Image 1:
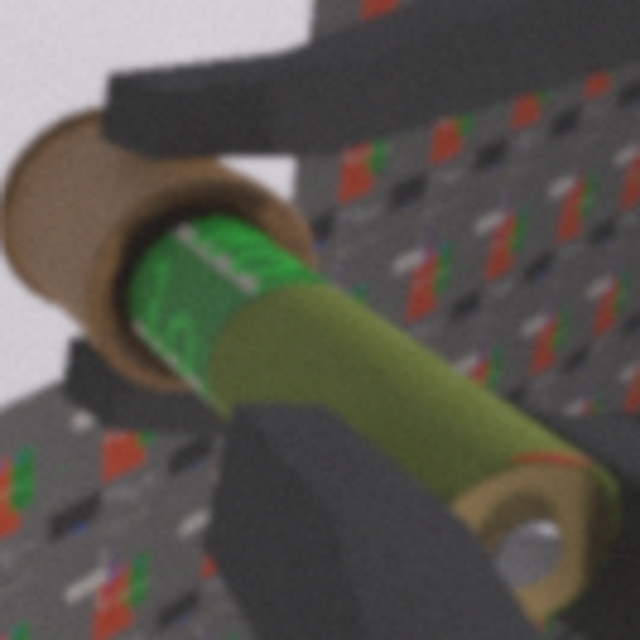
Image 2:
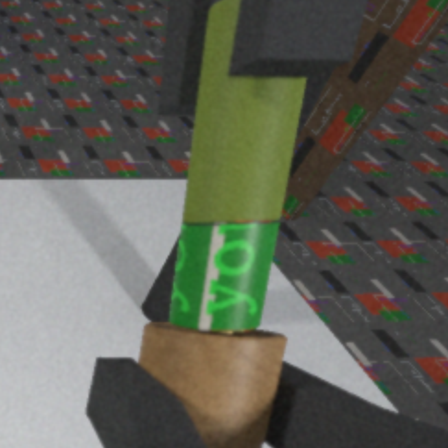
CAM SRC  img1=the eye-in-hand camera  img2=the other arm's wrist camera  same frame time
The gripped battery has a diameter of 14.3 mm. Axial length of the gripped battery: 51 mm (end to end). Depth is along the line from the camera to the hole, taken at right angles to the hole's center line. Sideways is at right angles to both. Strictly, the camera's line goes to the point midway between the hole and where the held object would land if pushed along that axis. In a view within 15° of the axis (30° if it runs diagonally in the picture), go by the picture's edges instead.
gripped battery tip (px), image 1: [201, 287]
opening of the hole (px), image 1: [201, 286]
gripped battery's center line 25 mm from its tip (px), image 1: [328, 393]
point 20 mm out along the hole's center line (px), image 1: [285, 349]
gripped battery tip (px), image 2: [212, 324]
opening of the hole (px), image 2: [212, 329]
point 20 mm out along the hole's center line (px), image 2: [234, 213]
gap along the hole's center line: 0.8 mm
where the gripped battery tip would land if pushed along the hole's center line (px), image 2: [211, 328]
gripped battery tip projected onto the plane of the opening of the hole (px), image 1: [198, 285]
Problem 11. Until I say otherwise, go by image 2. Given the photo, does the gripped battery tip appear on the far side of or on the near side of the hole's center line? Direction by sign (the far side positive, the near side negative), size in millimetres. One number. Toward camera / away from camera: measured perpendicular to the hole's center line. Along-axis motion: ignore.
0.3
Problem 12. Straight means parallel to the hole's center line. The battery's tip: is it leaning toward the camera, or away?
away
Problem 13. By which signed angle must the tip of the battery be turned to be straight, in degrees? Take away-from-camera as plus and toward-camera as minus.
-6°
